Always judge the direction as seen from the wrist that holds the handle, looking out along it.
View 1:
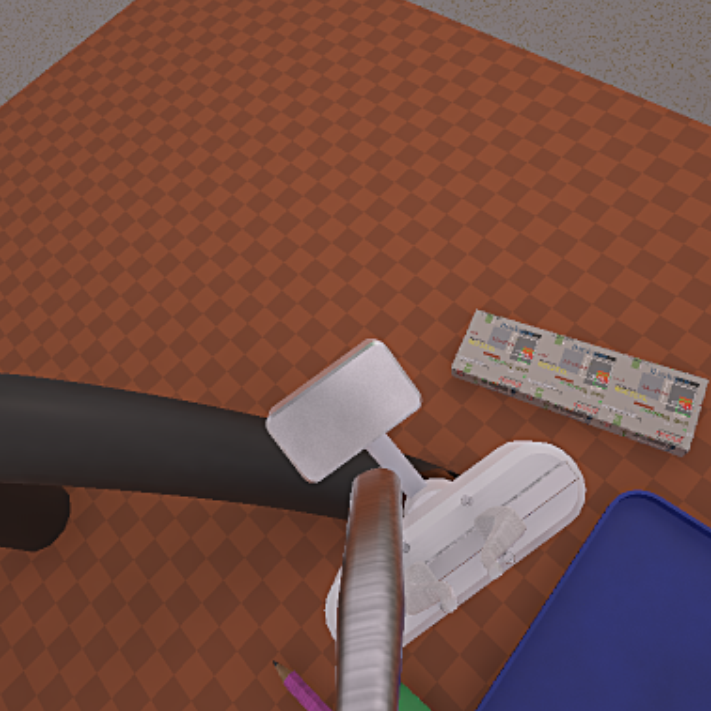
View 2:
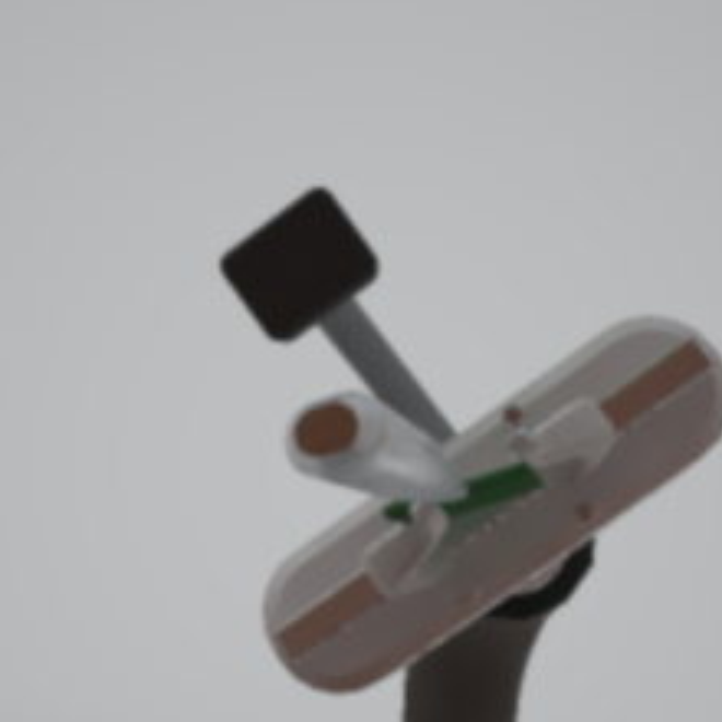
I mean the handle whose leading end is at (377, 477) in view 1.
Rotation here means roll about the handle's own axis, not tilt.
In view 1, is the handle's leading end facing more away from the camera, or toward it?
Away
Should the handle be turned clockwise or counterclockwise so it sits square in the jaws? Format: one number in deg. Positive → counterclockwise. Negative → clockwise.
-18.1
